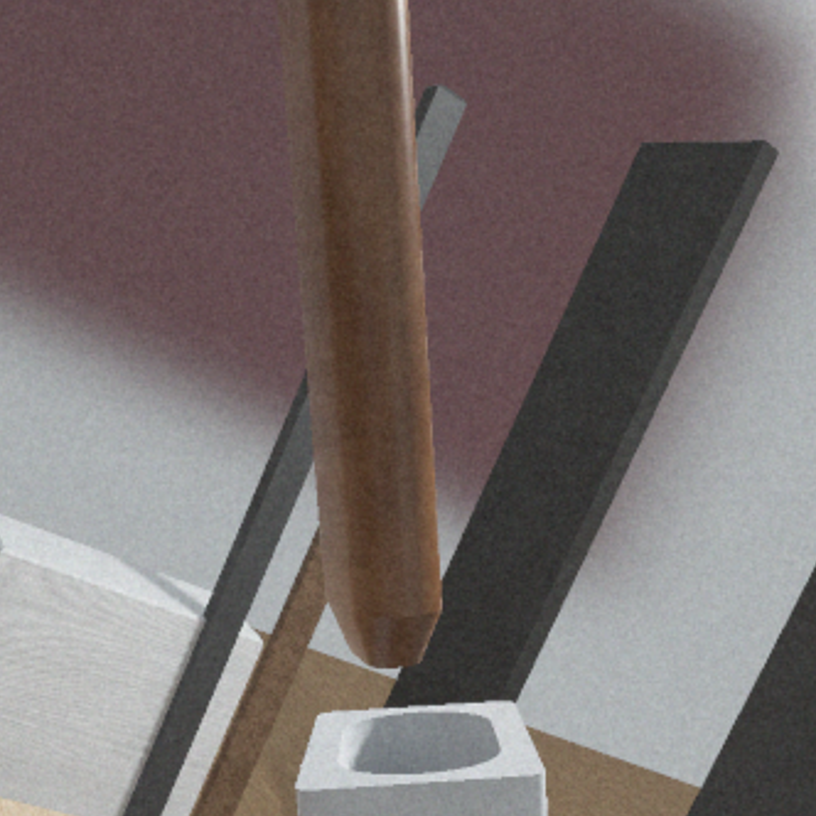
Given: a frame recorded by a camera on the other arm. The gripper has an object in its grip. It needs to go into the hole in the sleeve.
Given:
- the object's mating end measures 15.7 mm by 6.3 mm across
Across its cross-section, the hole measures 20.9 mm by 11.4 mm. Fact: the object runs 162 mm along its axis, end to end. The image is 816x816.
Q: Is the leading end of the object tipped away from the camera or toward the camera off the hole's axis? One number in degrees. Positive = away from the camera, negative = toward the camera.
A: 2
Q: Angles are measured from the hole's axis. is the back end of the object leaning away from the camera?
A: no
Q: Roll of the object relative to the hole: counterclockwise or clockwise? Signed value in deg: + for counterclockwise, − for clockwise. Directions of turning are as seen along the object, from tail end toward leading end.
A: 13
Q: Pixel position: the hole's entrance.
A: (418, 739)
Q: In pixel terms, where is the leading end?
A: (384, 656)
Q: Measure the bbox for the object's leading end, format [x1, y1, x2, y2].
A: [350, 645, 420, 668]
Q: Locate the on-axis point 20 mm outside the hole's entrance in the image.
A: (399, 461)
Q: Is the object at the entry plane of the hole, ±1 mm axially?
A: no
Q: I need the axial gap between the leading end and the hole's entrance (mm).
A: 6
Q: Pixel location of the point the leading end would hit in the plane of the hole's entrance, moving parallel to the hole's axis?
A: (390, 741)
